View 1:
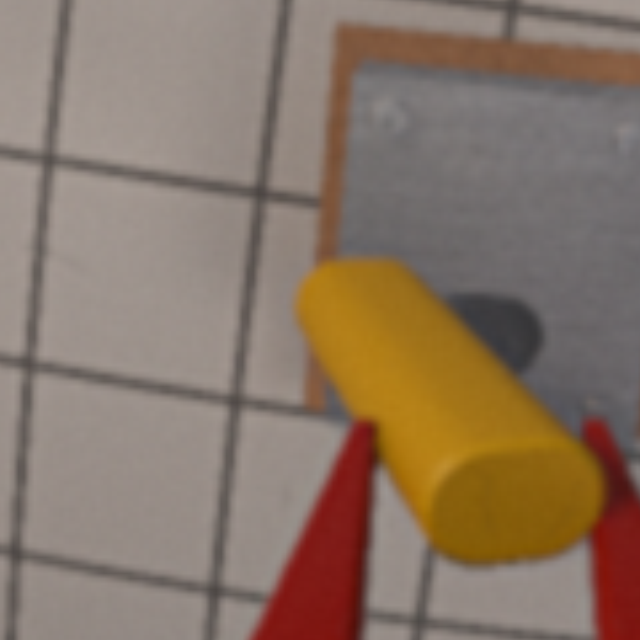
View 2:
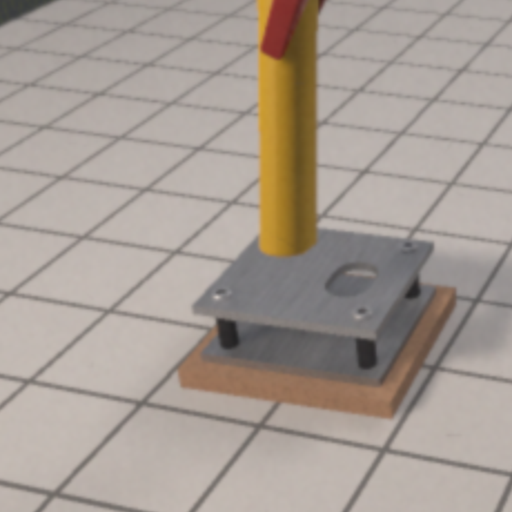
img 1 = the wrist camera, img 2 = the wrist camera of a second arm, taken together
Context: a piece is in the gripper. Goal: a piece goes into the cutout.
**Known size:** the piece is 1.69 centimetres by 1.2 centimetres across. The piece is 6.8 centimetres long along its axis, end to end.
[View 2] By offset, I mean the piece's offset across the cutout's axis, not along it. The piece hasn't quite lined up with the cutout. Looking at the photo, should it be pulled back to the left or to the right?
It should be pulled back to the right.

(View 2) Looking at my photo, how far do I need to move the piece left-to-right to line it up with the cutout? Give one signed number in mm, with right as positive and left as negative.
+14.8 mm

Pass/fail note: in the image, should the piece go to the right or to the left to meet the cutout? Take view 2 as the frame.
To the right

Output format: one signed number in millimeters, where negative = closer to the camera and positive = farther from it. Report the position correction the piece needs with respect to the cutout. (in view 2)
10.9

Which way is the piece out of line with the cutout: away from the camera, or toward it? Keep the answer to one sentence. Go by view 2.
It is out of line toward the camera.

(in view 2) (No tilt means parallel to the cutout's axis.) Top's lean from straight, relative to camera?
14° away from the camera.

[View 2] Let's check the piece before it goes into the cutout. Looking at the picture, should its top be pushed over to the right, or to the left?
Left

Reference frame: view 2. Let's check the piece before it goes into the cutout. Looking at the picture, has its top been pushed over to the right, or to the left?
Right
